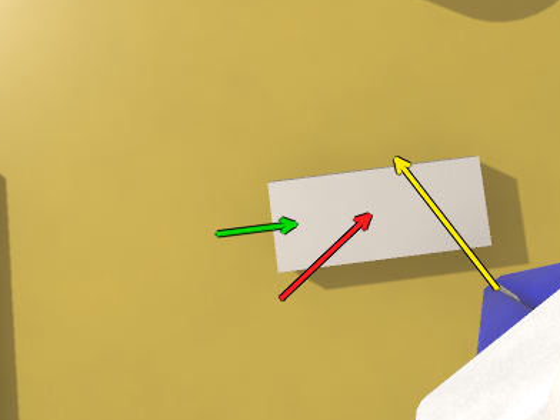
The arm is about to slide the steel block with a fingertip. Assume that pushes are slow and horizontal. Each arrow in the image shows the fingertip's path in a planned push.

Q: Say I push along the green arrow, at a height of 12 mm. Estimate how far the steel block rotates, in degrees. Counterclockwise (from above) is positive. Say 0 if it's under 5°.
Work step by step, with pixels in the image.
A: The push goes from (218, 233) to (294, 224).
In the image, it goes mostly right.
The center of mass is at (377, 212).
The push's line passes through the center of mass.
Pushing right, through the center of mass, slides it with almost no turn.
Answer: 0
